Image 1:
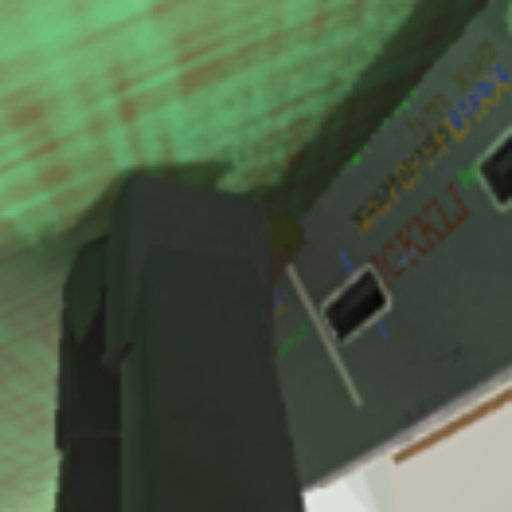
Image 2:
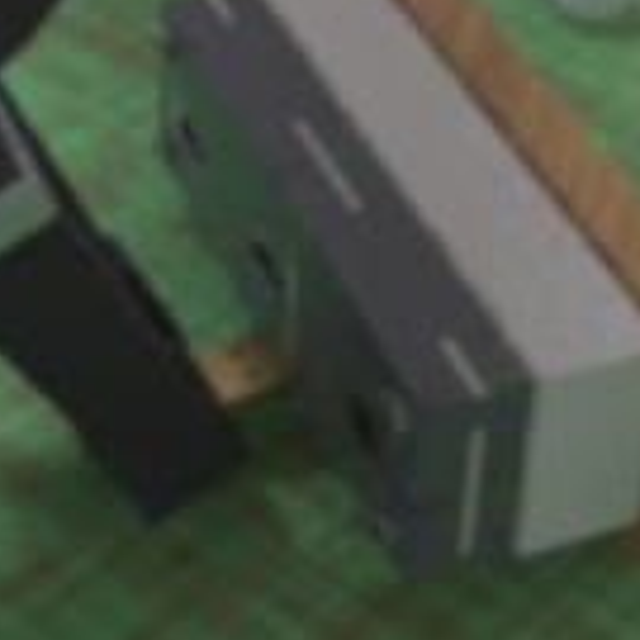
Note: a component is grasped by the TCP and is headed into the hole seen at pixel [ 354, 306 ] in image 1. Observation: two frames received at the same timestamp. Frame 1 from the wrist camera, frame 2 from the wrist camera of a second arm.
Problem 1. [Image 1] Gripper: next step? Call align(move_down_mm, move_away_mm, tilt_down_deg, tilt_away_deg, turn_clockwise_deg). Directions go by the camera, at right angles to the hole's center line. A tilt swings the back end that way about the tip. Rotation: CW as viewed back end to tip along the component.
align(9.8, -10.1, 4, -4, 2)
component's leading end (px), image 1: (284, 250)
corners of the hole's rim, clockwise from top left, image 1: (322, 310), (370, 266), (389, 302), (339, 343)
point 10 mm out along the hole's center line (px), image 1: (294, 328)
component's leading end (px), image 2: (280, 363)
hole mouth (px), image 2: (269, 269)
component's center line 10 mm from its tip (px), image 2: (217, 385)
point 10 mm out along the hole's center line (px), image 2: (205, 284)
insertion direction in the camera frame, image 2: [0.90, -0.17, 0.41]
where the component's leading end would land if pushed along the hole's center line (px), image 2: (284, 362)
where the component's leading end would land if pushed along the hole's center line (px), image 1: (287, 249)

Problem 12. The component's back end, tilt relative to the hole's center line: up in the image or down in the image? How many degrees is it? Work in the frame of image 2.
down, 5°
